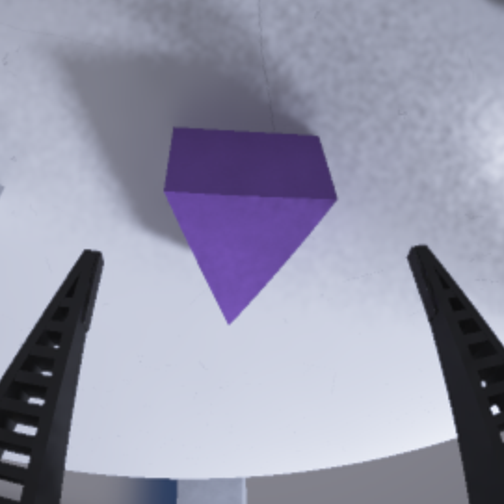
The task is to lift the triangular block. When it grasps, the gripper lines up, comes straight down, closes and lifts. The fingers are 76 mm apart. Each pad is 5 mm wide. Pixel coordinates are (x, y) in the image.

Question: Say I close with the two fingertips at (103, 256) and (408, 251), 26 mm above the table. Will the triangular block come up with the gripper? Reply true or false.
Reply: false
